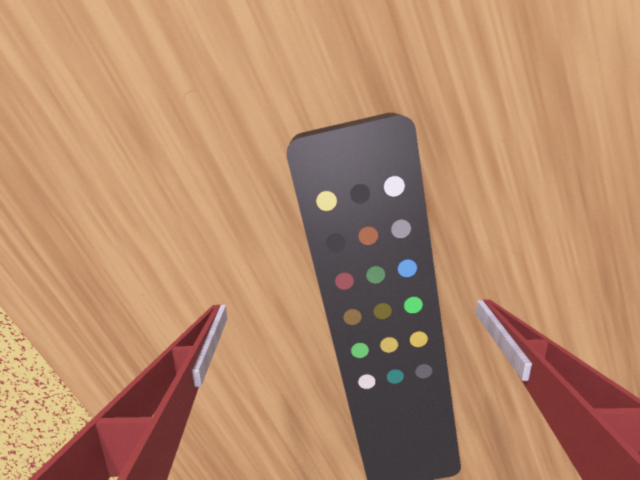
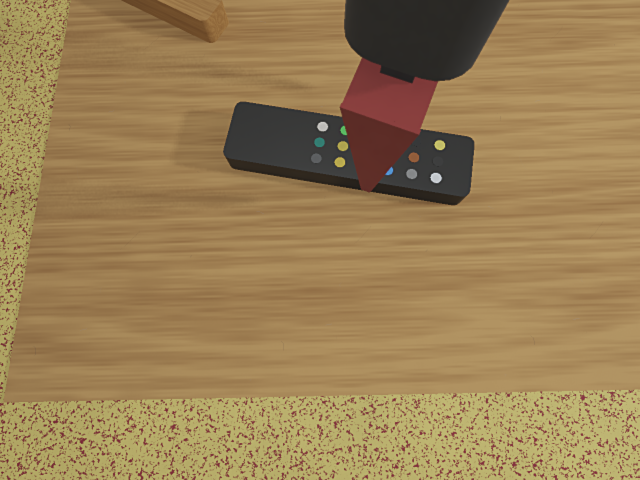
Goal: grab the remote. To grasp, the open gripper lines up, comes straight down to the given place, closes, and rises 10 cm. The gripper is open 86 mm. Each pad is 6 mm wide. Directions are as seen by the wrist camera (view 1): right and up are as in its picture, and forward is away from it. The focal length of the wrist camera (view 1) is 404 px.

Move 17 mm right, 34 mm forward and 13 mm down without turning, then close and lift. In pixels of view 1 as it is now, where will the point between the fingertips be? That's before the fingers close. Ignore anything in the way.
(384, 326)

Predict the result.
It's held firmly, and lifts cleanly.

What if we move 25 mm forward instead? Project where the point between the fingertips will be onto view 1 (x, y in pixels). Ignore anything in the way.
(346, 298)

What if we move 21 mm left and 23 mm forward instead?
(294, 299)

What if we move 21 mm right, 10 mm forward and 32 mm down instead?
(407, 390)

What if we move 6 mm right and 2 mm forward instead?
(367, 308)
